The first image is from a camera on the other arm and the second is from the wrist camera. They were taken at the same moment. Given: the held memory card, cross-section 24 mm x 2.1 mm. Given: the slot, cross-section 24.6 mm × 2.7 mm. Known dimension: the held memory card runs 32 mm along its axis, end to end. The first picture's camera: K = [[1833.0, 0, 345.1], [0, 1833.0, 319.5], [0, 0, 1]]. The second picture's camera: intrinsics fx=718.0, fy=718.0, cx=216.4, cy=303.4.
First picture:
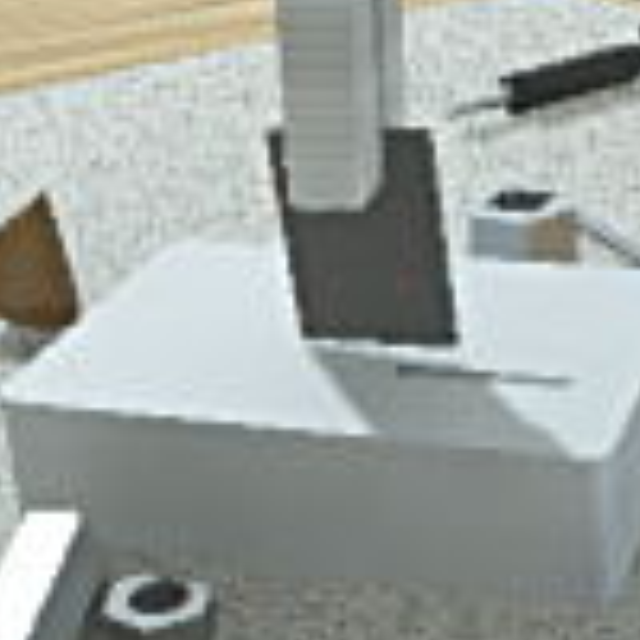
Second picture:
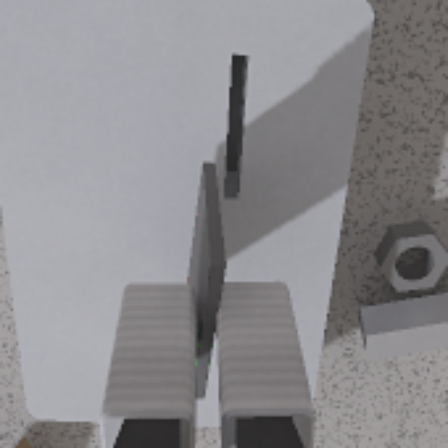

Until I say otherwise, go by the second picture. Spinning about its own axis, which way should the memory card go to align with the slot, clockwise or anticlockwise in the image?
It should go anticlockwise.

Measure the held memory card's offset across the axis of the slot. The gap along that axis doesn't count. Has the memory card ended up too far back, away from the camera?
Yes

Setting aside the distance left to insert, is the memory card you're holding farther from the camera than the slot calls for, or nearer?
Farther

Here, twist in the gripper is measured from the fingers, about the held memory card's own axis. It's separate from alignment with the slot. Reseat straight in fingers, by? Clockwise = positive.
-7.7°

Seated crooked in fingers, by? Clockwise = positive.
+7.7°

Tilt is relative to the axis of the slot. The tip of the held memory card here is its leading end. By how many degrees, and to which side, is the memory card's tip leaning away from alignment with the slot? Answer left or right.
3.0 degrees, left

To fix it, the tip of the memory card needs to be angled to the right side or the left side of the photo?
It needs to be angled to the right side.

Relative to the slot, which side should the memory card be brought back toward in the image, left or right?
Right

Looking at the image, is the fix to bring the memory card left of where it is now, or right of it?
The fix is to bring it right.

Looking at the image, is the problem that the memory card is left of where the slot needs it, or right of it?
It's left of it.

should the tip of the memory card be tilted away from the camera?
yes

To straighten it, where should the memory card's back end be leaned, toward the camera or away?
It should be leaned toward the camera.

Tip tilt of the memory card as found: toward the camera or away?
As found, the tip is tilted 3.1° toward the camera.
